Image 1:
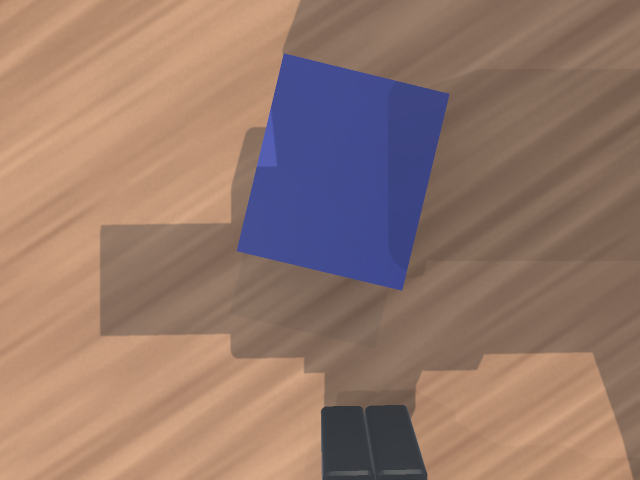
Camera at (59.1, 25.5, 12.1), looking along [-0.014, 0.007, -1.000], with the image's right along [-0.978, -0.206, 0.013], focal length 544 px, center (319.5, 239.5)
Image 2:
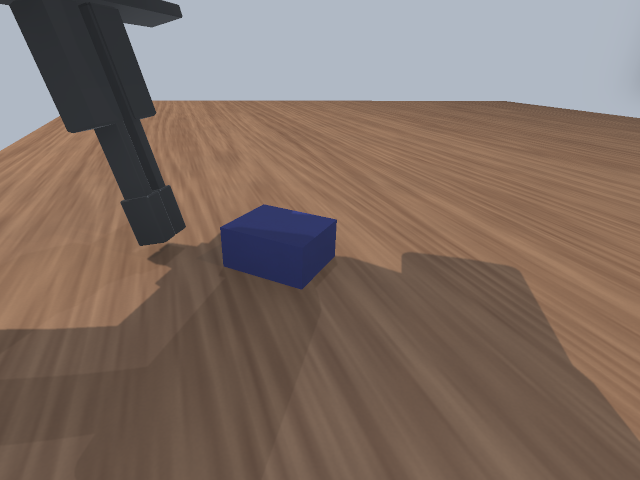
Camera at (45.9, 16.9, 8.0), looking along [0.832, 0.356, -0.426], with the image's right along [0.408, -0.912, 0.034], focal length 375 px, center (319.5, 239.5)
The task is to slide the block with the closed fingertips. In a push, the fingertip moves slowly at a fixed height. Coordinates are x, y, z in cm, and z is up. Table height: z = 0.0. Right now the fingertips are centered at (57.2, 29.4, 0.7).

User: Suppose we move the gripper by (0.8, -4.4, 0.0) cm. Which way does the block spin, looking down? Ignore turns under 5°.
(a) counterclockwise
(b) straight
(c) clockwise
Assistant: a

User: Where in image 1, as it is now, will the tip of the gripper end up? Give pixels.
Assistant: (372, 219)

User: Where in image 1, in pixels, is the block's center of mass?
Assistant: (340, 177)

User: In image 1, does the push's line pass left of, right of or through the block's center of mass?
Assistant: Right of it
